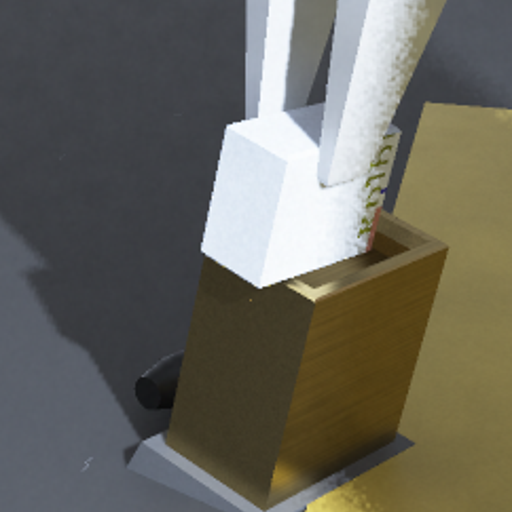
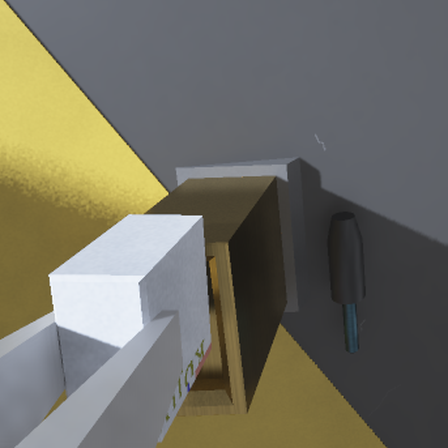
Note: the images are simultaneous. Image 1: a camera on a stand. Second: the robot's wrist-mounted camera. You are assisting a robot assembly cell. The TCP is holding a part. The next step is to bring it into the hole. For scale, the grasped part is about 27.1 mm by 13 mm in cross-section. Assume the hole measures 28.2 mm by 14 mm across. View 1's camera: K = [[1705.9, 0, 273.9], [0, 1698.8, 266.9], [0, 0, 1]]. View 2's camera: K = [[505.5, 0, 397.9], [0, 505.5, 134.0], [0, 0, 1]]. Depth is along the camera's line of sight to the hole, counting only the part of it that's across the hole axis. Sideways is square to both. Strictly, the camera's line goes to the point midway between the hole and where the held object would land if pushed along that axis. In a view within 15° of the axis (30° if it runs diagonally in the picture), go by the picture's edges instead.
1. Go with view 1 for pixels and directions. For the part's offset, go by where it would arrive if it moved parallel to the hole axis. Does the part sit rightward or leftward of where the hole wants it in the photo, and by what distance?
Leftward, 6.8 mm
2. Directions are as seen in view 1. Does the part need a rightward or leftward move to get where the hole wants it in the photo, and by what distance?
Rightward, 6.8 mm
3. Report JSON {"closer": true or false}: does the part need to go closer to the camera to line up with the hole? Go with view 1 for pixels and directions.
{"closer": false}
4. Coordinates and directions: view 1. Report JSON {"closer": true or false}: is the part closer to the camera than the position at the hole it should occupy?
{"closer": true}
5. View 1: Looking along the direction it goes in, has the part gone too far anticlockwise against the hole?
No
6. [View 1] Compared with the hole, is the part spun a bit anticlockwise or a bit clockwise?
clockwise
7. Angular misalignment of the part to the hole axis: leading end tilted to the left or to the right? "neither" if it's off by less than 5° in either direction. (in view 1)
neither
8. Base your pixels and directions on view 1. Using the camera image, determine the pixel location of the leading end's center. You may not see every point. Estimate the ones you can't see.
(286, 254)
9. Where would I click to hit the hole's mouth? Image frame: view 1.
(332, 240)
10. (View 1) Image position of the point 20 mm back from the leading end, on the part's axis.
(312, 143)
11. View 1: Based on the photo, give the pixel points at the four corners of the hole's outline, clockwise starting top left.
(246, 242), (350, 205), (414, 239), (312, 280)
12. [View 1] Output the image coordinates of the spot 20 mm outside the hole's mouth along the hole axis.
(358, 133)
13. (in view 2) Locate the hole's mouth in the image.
(177, 335)
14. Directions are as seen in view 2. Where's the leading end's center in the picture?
(173, 282)
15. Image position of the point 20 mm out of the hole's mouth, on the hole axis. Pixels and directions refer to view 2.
(123, 414)
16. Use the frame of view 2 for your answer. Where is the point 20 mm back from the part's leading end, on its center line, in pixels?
(116, 350)
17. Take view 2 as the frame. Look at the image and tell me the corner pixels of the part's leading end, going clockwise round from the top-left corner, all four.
(135, 216), (200, 217), (209, 343), (147, 343)
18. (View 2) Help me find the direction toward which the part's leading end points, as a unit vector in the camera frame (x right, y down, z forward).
[-0.02, -0.22, 0.97]
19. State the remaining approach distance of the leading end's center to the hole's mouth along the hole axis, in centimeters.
0.02 cm
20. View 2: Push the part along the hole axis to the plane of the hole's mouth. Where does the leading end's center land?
(173, 281)
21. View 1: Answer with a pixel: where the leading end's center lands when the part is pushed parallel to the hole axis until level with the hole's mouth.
(286, 254)
